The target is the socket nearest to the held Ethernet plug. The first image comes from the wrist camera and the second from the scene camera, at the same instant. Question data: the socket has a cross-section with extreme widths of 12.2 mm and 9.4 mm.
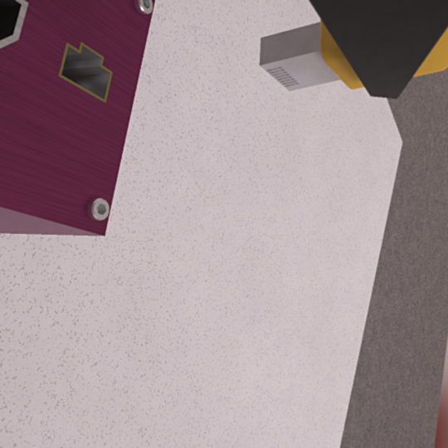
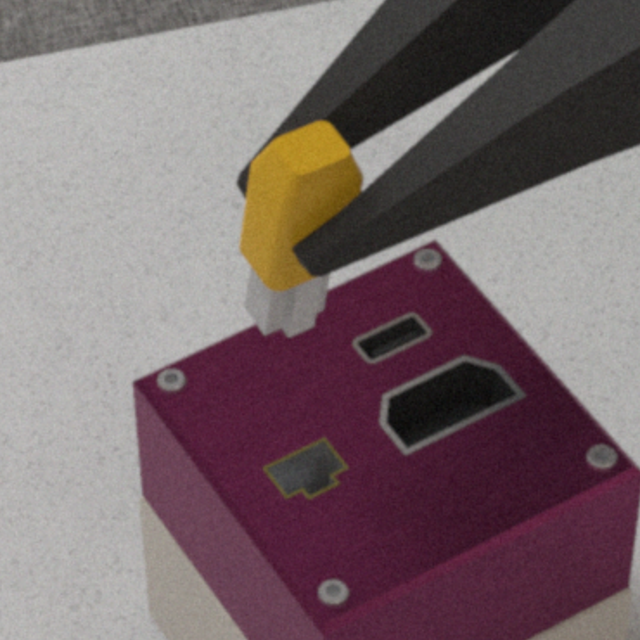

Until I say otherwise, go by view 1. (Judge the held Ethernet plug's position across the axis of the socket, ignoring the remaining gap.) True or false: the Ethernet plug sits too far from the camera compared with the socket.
True
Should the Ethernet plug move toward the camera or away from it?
toward
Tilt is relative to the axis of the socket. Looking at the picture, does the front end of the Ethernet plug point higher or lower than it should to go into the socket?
lower
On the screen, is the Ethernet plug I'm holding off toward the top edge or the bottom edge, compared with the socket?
bottom
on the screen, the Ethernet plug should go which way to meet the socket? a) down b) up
b
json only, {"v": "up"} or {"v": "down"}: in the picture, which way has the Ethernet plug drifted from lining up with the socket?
{"v": "down"}
